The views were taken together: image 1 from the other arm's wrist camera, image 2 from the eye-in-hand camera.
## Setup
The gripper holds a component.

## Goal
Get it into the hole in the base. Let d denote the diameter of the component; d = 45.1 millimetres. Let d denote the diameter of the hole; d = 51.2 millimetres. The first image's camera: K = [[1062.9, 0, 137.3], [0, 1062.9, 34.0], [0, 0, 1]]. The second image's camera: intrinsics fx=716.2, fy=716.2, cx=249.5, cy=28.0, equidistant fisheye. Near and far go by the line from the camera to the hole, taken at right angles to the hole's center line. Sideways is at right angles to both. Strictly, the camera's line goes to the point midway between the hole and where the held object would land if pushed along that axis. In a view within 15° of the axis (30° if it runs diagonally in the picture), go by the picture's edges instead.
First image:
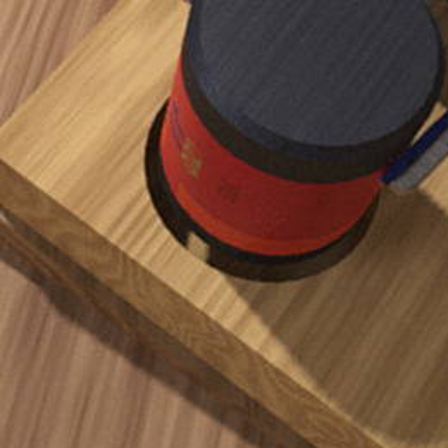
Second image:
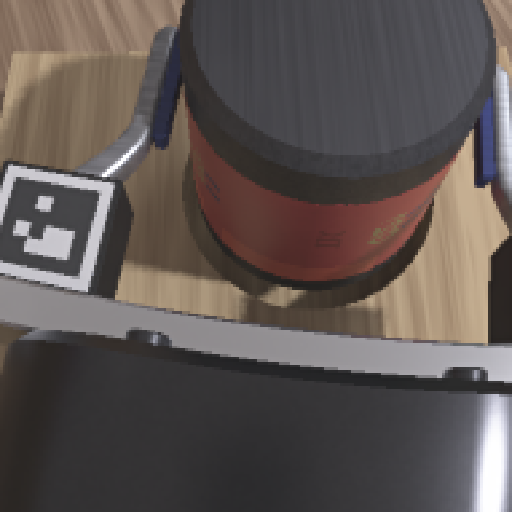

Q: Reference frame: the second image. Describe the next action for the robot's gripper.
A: It's lined up and straight, so push it straight in.
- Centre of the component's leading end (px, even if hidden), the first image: [262, 166]
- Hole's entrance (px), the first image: [262, 166]
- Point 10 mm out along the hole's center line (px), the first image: [271, 146]
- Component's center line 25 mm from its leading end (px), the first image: [285, 114]
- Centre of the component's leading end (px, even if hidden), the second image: [309, 185]
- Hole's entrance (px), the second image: [309, 186]
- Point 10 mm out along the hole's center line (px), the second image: [314, 165]
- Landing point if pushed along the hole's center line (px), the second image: [309, 186]
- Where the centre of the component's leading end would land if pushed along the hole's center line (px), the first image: [262, 166]
